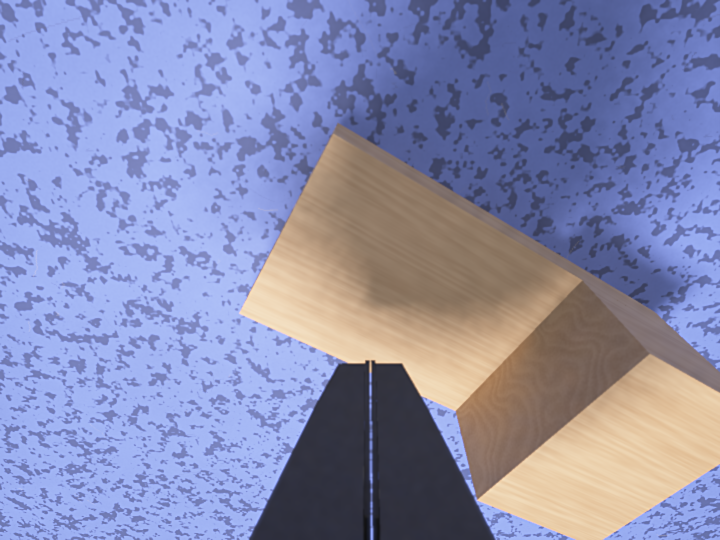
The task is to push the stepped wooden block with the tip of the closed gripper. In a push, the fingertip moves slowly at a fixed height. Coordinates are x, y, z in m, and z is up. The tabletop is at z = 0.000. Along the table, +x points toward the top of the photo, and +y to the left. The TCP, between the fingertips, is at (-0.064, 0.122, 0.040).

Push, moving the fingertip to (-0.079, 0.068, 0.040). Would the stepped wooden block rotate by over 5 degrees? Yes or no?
No

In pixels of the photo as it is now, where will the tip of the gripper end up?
(595, 429)

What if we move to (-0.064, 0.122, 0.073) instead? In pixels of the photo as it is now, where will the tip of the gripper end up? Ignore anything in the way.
(371, 529)

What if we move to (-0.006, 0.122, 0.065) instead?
(378, 128)

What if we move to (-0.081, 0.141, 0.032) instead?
(298, 403)

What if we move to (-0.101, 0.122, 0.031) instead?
(368, 452)

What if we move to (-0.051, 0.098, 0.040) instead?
(488, 333)

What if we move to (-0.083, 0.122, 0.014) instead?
(369, 365)
